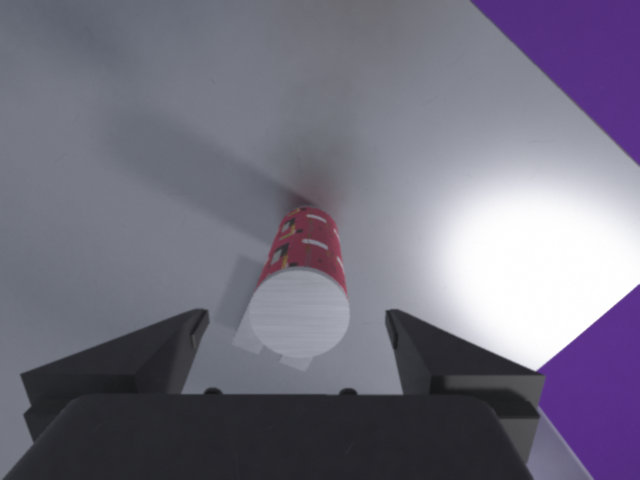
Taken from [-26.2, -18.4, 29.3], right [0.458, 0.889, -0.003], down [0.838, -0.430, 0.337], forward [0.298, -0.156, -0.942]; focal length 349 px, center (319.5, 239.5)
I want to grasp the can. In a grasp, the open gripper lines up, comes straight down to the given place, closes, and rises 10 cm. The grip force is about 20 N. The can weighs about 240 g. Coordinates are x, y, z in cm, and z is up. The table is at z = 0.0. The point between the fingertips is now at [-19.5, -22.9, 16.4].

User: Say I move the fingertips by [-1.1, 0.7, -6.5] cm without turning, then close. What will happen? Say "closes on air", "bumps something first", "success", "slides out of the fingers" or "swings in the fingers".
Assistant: slides out of the fingers

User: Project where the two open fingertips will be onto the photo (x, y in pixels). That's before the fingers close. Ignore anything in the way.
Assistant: [242, 236] and [369, 237]

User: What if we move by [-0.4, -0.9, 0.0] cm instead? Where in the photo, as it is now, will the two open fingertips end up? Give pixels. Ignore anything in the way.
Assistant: [186, 317] and [361, 317]
